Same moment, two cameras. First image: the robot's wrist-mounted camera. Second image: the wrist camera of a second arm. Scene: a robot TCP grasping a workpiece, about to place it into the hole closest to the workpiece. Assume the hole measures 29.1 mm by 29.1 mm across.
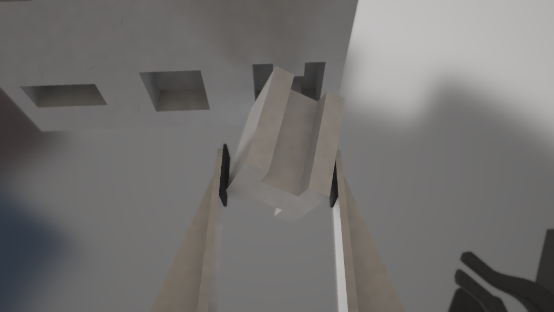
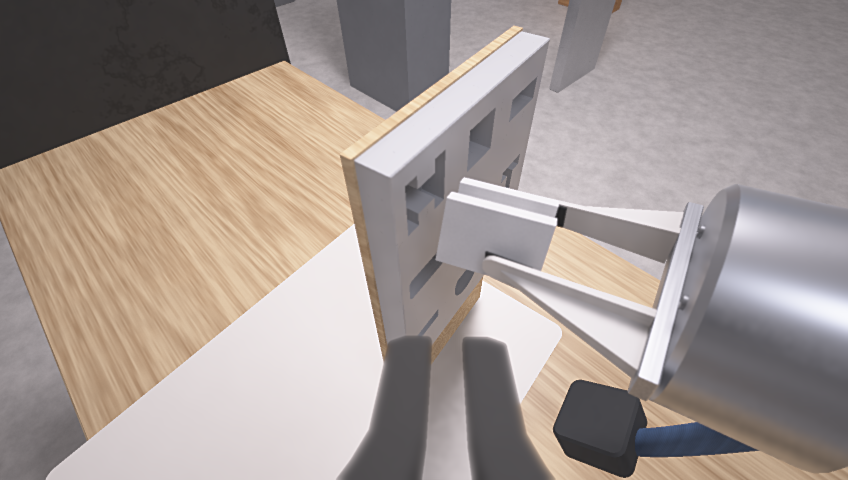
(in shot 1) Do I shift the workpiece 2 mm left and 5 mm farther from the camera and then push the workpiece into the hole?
Not yet. Swing the workpiece's back end 14 deg right and 3 deg farther from the camera, pivoting on its leading end. Turn it 22 deg counterclockwise, as seen from its back end. Then make that move, and slide it straight in.

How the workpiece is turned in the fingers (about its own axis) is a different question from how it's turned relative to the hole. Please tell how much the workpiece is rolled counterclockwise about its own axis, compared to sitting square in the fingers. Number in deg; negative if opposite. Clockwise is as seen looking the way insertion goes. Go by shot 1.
-23

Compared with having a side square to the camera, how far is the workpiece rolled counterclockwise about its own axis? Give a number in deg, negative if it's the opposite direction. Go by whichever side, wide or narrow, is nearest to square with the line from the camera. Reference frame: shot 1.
-16
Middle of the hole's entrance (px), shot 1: x=288, y=88
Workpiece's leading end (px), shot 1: x=294, y=104
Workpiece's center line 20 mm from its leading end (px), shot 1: x=284, y=144
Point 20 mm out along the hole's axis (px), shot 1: x=290, y=125
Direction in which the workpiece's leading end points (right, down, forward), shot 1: [0.22, -0.81, 0.54]
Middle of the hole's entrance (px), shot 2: x=426, y=193
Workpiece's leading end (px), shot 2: x=450, y=217
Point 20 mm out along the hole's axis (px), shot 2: x=465, y=211
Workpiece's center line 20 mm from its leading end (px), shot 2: x=495, y=229
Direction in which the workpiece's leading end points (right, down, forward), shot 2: [-0.94, -0.27, 0.22]
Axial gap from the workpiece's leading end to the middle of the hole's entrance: 14 mm
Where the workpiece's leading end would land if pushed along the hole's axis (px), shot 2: x=424, y=205
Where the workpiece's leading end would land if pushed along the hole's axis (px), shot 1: x=292, y=79

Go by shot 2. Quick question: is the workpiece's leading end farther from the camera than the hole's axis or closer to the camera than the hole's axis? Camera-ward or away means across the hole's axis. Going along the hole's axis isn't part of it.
Farther

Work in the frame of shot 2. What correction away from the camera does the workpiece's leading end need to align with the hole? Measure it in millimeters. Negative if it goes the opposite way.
-3
